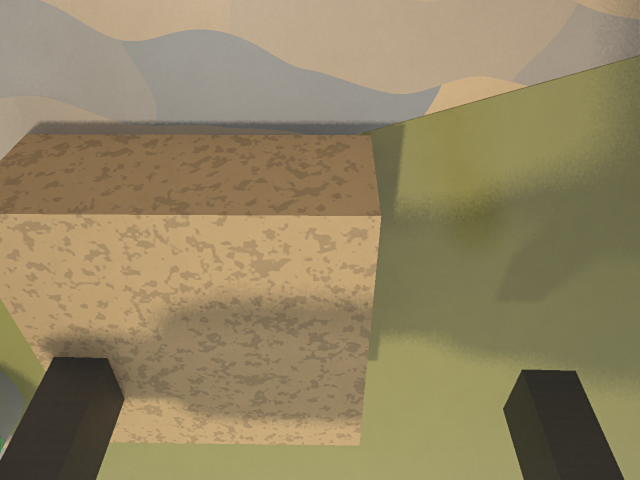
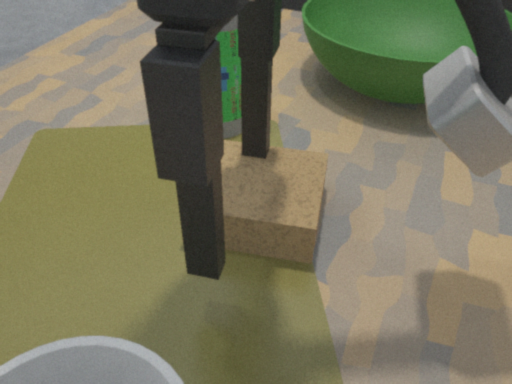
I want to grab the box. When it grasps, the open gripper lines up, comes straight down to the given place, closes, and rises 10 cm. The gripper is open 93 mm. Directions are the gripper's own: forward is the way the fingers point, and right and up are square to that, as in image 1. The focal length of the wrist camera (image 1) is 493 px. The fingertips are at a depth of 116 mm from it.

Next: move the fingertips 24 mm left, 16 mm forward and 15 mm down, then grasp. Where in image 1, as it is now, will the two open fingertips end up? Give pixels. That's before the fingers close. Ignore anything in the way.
(62, 359) and (395, 368)

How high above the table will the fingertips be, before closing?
13 mm

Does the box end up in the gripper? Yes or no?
Yes
